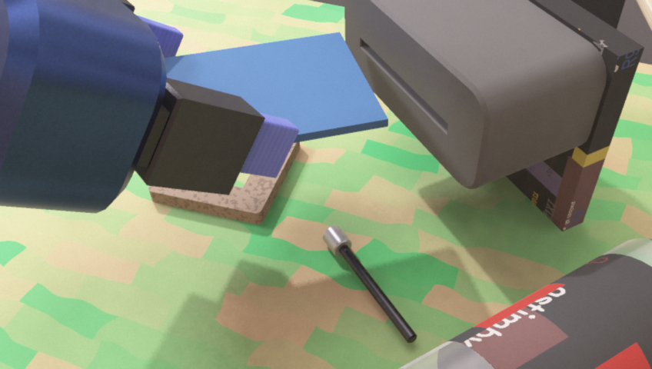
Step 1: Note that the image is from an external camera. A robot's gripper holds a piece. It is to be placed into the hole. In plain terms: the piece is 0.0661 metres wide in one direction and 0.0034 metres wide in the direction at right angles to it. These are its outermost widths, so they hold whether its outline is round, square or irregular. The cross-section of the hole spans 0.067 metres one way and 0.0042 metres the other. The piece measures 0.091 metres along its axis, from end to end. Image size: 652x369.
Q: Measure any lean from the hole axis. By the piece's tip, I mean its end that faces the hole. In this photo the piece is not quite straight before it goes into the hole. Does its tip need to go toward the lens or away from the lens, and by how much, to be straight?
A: Away from the lens, 8°

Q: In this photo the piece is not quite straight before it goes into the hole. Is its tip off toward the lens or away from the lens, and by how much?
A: Toward the lens, 8°

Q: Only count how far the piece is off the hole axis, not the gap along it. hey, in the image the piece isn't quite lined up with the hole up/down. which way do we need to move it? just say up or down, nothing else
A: down

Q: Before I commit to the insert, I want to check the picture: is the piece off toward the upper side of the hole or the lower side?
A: It's off toward the upper side in the picture.

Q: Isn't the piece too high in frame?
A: Yes

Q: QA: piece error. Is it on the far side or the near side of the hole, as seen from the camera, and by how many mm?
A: Near side, 1.6 mm

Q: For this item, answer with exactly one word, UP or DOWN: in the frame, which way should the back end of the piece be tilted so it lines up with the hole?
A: DOWN

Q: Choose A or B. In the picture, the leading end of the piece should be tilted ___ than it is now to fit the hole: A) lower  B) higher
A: B

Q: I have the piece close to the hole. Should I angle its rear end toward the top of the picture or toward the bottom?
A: Bottom
